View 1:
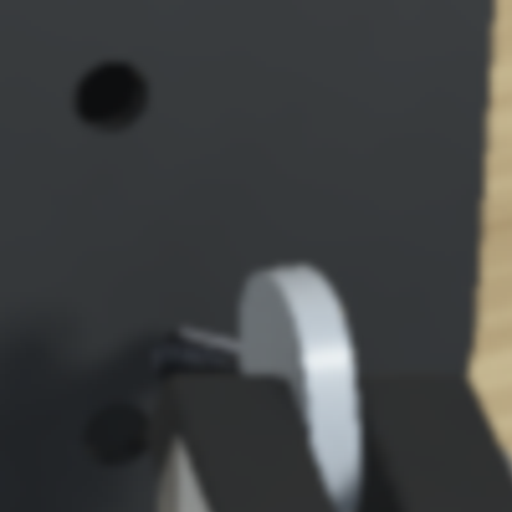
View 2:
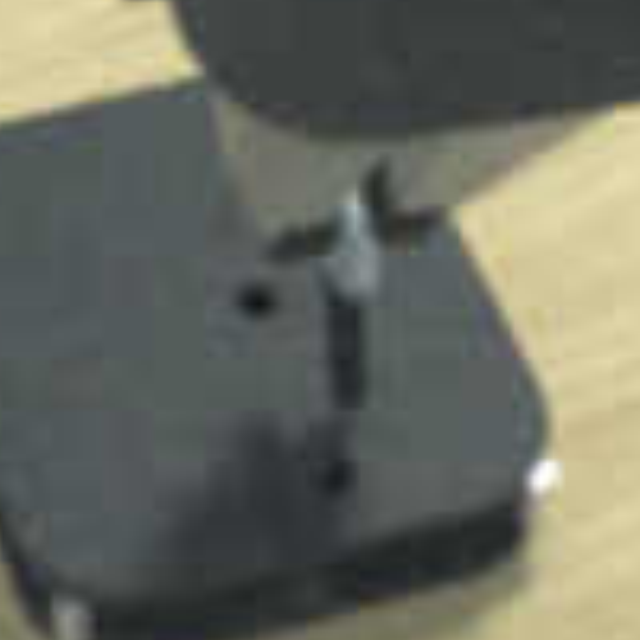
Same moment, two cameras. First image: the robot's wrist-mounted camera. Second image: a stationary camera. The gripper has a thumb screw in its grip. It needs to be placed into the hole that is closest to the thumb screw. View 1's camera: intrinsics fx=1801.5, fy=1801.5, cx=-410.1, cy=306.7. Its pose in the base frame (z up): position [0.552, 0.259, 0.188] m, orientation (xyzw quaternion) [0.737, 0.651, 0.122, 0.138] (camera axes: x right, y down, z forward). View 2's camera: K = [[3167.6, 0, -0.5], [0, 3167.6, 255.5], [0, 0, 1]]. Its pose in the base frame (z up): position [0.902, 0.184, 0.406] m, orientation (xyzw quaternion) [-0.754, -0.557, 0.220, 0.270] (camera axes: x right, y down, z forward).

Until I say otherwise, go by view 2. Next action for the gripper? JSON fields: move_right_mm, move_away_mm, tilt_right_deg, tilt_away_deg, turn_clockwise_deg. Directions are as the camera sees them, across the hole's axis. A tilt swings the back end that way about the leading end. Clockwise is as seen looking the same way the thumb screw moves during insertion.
{"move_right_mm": -0.9, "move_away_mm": -11.2, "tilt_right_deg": 6, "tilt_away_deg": -15, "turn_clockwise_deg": 0}
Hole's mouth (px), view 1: (118, 435)
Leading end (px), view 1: (184, 356)
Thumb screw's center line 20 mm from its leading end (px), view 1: (253, 384)
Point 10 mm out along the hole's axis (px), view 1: (146, 479)
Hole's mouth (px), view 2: (336, 473)
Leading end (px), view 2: (348, 398)
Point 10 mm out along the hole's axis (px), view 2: (339, 432)
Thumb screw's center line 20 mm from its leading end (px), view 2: (343, 290)
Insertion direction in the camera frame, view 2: [0.03, 0.65, 0.76]
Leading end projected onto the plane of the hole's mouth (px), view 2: (347, 415)
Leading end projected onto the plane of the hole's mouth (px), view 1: (171, 340)

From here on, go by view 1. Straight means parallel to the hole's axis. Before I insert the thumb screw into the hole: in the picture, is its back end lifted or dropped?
Lifted

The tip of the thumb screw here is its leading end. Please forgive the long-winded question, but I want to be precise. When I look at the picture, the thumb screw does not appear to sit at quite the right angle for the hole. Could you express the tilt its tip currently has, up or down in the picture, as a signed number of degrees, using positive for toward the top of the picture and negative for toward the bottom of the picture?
-16°
